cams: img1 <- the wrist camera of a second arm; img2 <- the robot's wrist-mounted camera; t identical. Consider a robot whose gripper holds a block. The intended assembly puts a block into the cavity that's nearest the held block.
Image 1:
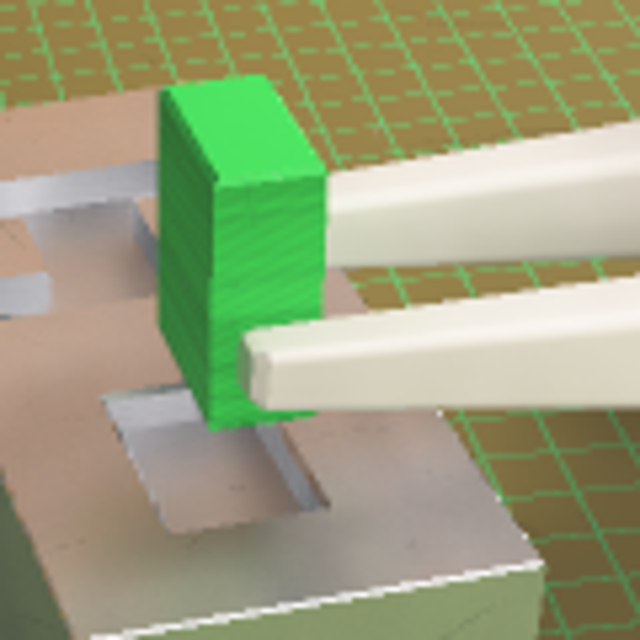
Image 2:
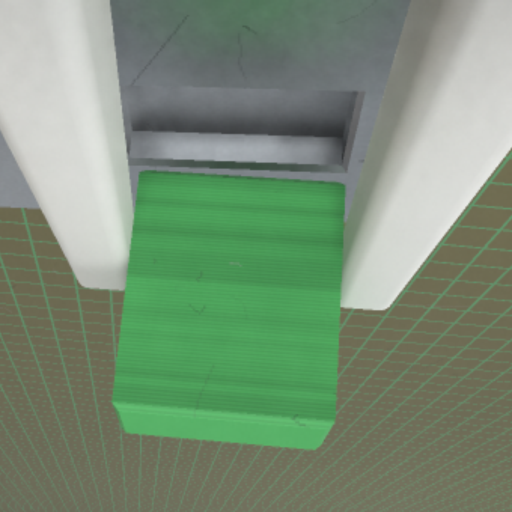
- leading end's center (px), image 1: [234, 373]
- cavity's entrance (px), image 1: [211, 449]
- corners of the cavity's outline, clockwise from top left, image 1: [105, 397], [246, 375], [324, 505], [173, 530]
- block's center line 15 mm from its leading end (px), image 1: [237, 251]
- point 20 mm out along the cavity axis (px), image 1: [215, 293]
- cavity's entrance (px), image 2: [233, 131]
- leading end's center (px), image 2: [239, 197]
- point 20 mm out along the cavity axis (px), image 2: [222, 274]
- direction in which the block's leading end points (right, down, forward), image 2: [0.11, -0.95, 0.29]
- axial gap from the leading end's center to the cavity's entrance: 10.4 mm
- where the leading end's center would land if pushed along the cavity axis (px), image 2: [245, 123]
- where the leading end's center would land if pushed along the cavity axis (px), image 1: [232, 453]

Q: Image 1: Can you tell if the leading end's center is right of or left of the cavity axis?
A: right

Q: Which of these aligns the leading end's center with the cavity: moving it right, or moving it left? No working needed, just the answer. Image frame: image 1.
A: left

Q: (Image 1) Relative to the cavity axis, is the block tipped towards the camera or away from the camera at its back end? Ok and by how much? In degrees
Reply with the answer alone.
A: 0°

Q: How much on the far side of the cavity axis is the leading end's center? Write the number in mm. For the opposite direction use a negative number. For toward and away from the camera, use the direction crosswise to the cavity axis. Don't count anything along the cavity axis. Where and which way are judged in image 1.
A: -0.8

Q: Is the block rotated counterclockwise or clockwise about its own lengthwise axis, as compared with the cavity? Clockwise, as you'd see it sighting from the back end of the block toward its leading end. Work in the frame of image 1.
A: clockwise
